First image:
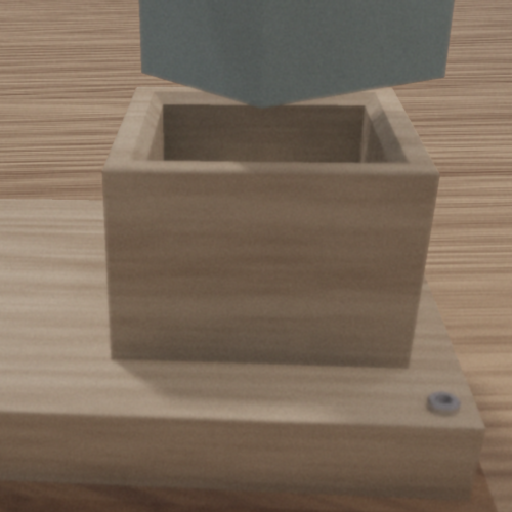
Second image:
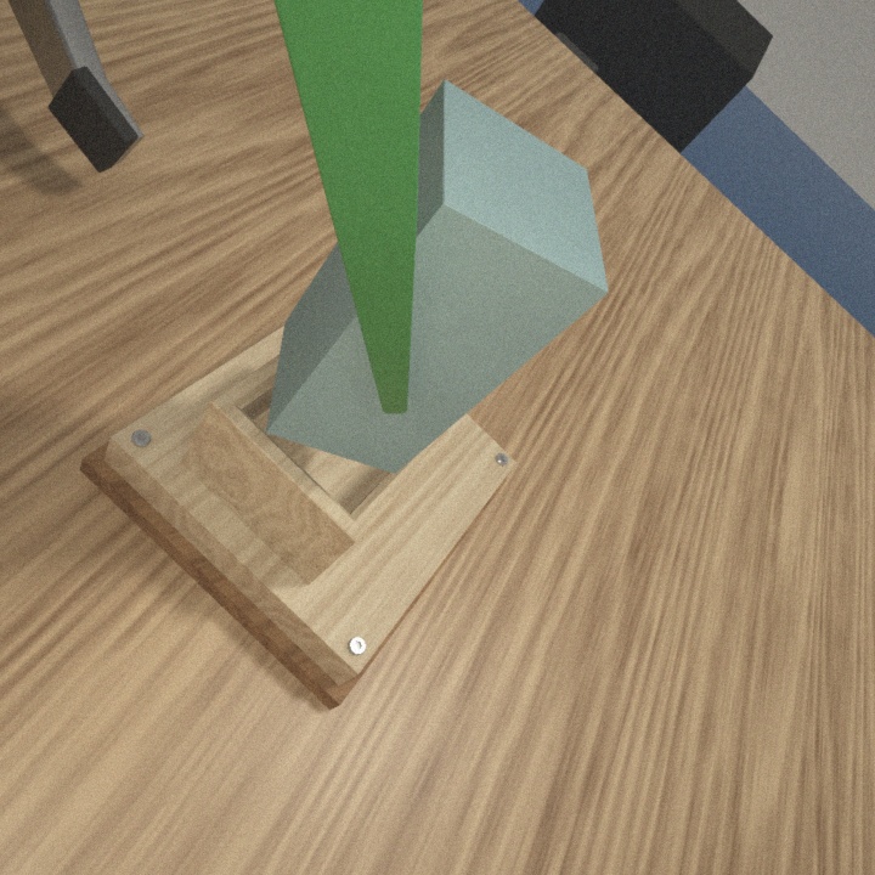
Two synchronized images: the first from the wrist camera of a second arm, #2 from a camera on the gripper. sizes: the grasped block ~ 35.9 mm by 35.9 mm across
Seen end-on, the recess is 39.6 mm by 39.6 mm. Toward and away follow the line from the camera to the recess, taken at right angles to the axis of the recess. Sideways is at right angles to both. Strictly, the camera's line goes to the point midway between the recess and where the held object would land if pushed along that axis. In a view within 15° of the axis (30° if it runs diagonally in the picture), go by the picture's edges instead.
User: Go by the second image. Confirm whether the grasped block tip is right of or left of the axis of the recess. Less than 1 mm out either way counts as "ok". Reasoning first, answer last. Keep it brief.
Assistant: Bottom at [339, 397], recess at [343, 419]
Gap along the axis ≈ 9.1 mm
Pushed straight in, it lands at [326, 414]
Its miss has a component of 16.5 px left
Scale that way ≈ 3.62 px/mm
Offset = 16.5 / 3.62 = 4.6 mm
Answer: left

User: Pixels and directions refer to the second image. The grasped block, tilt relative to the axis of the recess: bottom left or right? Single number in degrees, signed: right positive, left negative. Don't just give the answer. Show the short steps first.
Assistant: Bottom at [339, 397]
50 mm back along its center line: [440, 281]
If it were straight, that would be at [430, 275]
The difference has a component of 11.6 px right
At about 4.7 px/mm, that's 11.6 / 4.7 = 2.5 mm
Its top leans asin(2.5 / 50) = 3° that way, so its bottom points left
Answer: -3

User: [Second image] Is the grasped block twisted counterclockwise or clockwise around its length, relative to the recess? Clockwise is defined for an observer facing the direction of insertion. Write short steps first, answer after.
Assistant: Across its bottom, its midline runs from [275, 374] to [397, 418]
Matched to the recess, that would run from [292, 348] to [386, 445]
So it's rolled about 34° counterclockwise
Answer: counterclockwise
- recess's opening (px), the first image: [265, 123]
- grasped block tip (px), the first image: [286, 75]
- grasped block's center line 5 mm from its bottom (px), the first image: [287, 43]
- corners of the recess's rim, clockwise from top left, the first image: [162, 94], [366, 94], [394, 159], [143, 157]
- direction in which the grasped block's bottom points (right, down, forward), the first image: [0.04, 0.87, 0.50]
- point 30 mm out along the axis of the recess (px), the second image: [391, 359]
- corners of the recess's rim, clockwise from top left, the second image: [243, 405], [335, 339], [429, 431], [353, 511]
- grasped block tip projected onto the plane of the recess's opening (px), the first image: [282, 129]
